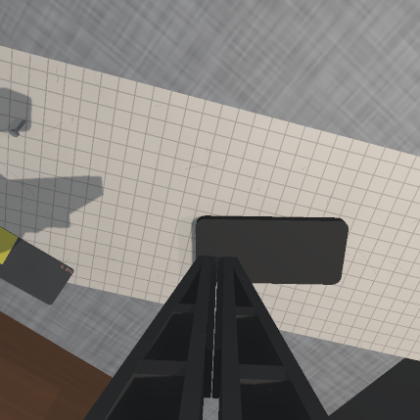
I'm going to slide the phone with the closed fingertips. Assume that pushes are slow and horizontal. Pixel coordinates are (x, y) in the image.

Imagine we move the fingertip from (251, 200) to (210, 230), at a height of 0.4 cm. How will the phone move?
It slides, and turns counterclockwise by about 15° (seen from above).
